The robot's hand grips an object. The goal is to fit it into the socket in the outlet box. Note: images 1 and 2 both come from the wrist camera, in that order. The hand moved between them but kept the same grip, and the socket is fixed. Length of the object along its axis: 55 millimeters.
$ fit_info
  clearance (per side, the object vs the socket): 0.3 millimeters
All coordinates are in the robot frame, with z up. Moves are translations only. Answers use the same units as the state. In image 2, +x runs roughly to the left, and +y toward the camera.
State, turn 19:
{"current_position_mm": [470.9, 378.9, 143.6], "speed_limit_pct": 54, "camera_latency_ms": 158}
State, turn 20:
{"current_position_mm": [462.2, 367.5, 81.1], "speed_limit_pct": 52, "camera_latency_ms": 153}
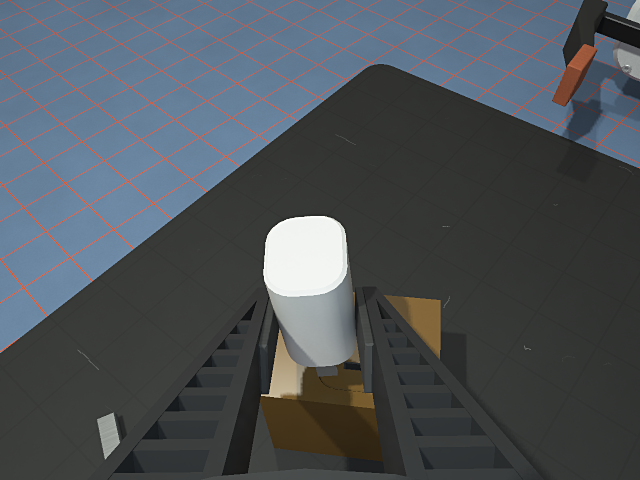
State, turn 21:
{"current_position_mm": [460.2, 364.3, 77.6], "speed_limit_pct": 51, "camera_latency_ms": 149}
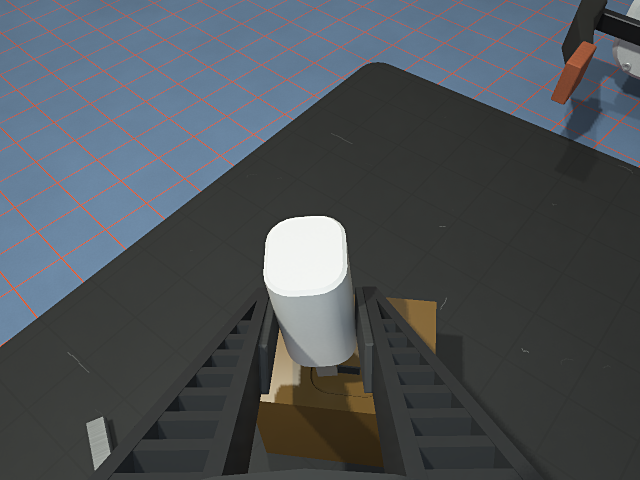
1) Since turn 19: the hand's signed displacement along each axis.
[-10.7, -14.6, -66.0]

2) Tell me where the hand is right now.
[460.2, 364.3, 77.6]
